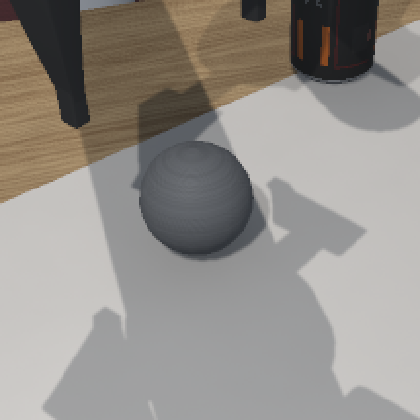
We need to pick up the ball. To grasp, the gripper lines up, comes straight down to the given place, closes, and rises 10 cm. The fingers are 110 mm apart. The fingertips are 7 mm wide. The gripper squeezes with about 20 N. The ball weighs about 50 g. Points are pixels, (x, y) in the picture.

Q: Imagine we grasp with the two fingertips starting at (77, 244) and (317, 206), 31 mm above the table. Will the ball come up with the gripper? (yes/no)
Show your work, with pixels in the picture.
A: Way in: clear.
The fingers overlap it by 12 mm from their tips.
They only catch its edge, so the first finger pushes it aside.
Answer: no
